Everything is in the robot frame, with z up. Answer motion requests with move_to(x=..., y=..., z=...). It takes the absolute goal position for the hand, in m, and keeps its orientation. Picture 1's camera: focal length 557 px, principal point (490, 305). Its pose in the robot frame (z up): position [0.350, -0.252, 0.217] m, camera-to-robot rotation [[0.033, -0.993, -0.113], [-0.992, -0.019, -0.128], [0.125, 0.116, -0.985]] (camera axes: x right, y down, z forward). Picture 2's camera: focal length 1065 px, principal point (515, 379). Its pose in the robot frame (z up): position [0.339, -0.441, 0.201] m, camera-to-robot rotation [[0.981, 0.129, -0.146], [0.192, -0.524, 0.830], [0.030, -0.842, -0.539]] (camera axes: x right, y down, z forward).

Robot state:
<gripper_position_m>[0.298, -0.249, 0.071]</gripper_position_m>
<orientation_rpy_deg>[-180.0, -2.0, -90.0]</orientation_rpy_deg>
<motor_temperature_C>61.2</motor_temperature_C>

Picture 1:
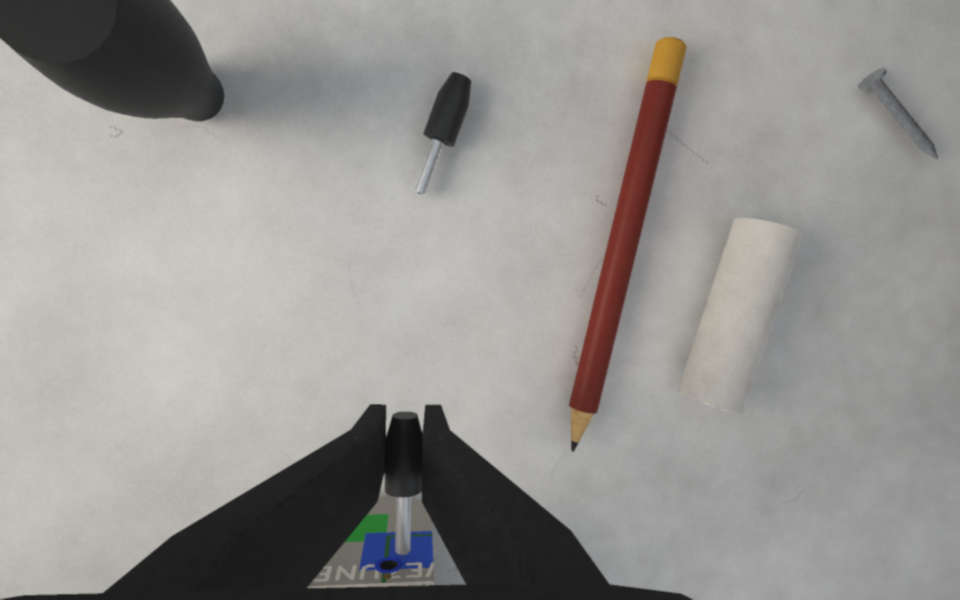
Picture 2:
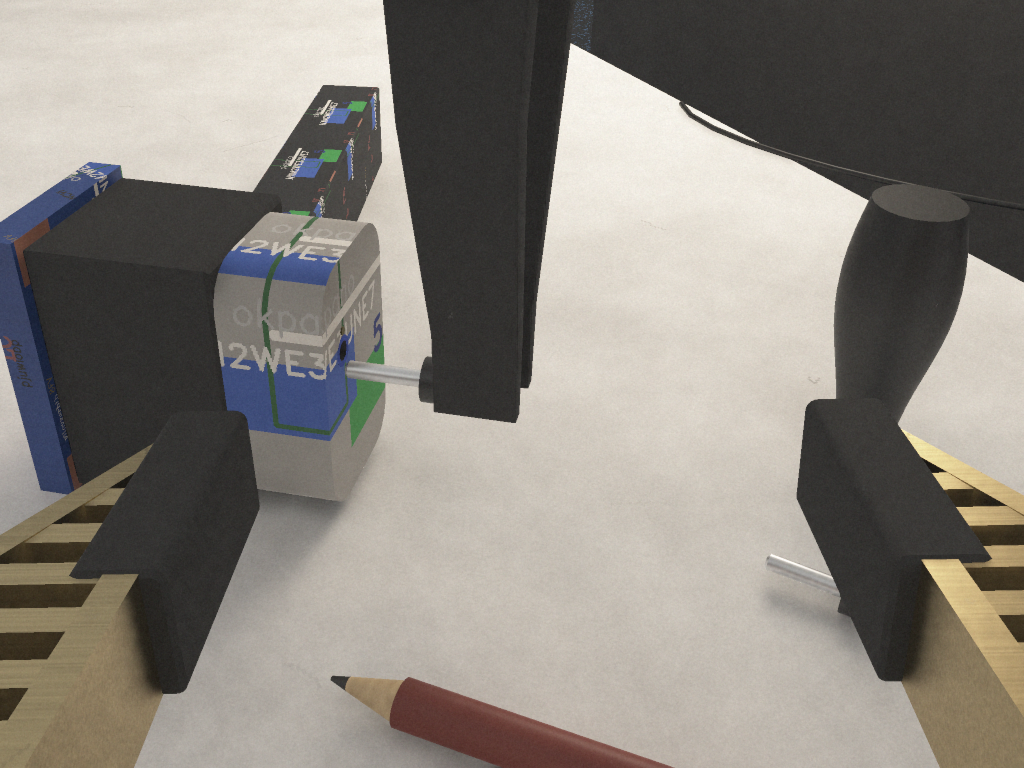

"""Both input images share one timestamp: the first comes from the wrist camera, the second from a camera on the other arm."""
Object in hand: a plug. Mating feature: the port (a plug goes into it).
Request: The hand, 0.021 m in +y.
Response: move_to(x=0.298, y=-0.228, z=0.071)
